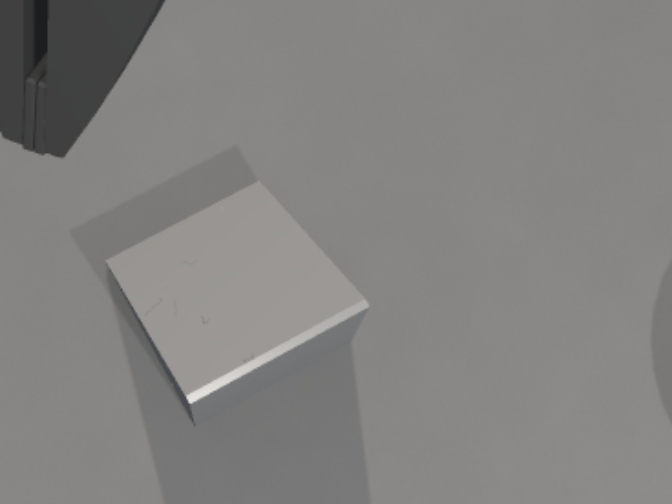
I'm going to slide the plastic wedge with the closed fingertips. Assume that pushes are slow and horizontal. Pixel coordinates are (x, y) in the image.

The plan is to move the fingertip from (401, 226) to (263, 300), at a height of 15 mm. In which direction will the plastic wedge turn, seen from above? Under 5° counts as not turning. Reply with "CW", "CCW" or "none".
none
